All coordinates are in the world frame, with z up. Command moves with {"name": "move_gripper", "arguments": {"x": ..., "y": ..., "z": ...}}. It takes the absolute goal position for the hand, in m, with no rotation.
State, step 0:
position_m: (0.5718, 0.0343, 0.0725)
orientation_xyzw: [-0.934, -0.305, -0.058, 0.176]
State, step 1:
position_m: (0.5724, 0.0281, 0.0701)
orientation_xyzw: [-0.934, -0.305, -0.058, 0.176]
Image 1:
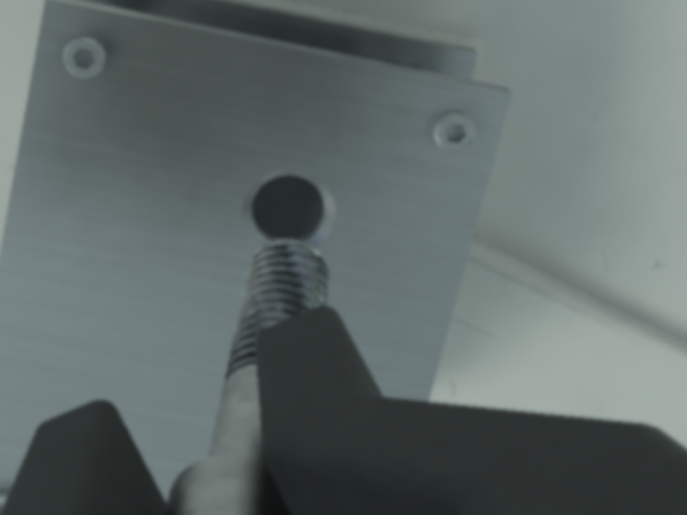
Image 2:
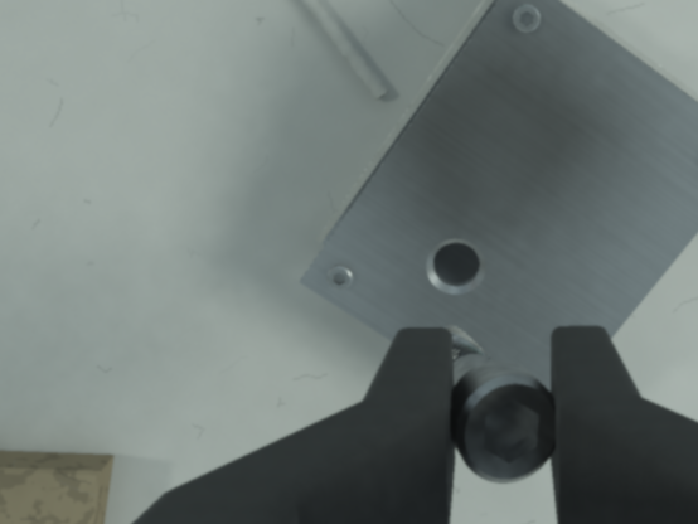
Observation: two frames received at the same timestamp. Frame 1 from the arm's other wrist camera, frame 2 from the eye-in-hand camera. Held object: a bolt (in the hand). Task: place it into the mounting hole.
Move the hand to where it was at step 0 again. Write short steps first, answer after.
Now at (0.5724, 0.0281, 0.0701)
Move by (-0.0006, 0.0062, 0.0024)
x: 0.5724 - 0.0006 = 0.5718
y: 0.0281 + 0.0062 = 0.0343
z: 0.0701 + 0.0024 = 0.0725
Final answer: {"name": "move_gripper", "arguments": {"x": 0.5718, "y": 0.0343, "z": 0.0725}}
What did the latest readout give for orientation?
[-0.934, -0.305, -0.058, 0.176]
